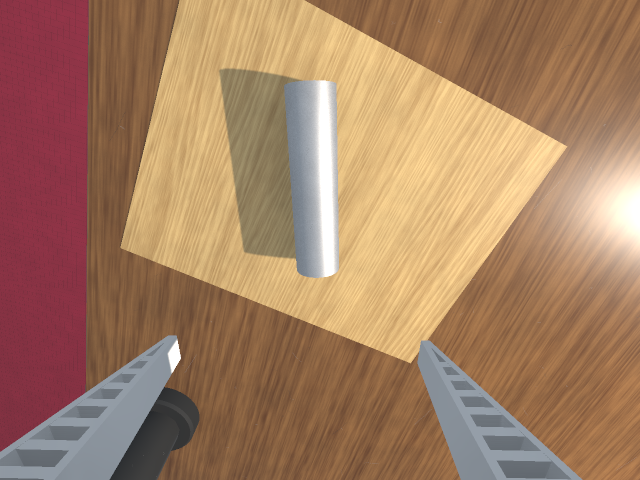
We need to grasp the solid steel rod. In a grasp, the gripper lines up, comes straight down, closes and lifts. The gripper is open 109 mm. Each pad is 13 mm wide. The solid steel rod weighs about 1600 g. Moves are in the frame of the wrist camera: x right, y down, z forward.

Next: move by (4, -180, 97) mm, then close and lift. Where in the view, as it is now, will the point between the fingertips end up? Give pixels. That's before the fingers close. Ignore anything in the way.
(312, 75)

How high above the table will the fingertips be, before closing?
13 mm

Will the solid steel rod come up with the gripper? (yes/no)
no

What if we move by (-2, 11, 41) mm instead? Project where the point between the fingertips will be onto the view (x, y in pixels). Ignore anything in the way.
(300, 341)

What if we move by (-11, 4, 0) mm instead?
(273, 358)

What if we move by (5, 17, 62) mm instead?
(312, 338)

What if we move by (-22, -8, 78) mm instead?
(276, 297)

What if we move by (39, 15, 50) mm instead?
(367, 343)

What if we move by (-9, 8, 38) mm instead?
(288, 338)

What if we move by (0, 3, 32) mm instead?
(302, 333)

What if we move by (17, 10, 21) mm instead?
(334, 353)
